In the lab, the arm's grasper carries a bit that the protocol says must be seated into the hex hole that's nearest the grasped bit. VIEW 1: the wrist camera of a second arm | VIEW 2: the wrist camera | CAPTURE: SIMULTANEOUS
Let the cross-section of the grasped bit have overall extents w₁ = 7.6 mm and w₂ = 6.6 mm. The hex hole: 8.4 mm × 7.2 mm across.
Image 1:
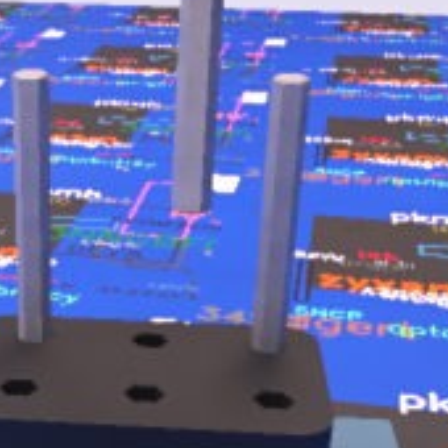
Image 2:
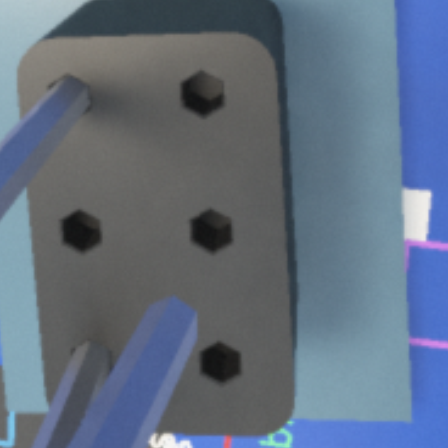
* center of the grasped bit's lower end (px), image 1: (190, 211)
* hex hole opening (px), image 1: (145, 392)
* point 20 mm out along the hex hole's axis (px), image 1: (148, 302)
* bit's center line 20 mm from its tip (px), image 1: (196, 101)
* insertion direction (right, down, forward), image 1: [0.01, 0.89, 0.46]
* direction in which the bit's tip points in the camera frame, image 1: [-0.01, 0.94, 0.33]
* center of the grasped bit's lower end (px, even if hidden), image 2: (174, 319)
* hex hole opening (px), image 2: (211, 231)
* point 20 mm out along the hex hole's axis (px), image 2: (196, 292)
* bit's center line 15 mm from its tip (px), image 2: (136, 392)
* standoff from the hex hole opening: 39 mm
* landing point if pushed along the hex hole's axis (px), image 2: (208, 192)
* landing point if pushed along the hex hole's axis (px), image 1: (181, 394)

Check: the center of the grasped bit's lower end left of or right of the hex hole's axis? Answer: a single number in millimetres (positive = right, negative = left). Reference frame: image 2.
-2

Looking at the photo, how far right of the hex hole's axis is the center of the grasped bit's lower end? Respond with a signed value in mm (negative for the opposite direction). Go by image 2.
-2

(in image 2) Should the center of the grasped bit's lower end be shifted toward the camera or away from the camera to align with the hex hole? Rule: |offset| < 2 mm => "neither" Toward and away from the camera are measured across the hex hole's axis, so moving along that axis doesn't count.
away

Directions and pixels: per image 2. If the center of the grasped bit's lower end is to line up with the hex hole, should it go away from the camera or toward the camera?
away

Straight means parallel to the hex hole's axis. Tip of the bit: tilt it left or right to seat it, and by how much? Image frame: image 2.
Left by 8°

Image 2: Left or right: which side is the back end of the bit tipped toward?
Left
